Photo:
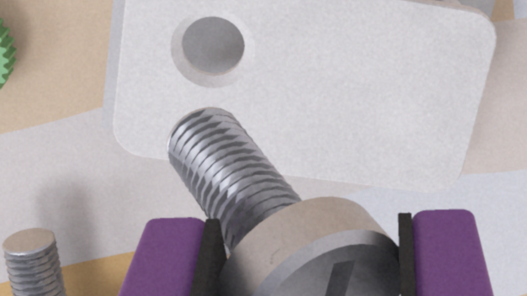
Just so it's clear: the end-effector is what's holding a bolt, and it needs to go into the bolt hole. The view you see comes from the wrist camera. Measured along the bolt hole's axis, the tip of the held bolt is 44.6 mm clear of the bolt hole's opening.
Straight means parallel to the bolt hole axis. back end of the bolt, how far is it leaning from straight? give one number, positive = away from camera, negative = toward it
+7°
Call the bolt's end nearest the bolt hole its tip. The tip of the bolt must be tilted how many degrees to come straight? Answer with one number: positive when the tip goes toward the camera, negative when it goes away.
-7°
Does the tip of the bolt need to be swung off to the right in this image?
Yes.
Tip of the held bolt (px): (202, 138)
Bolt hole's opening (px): (213, 49)
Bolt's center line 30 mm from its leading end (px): (290, 259)
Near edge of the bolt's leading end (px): (208, 105)
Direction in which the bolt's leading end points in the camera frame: [-0.52, -0.51, 0.69]
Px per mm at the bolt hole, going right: 5.2
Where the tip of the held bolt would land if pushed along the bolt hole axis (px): (212, 48)
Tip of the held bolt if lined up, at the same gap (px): (202, 140)
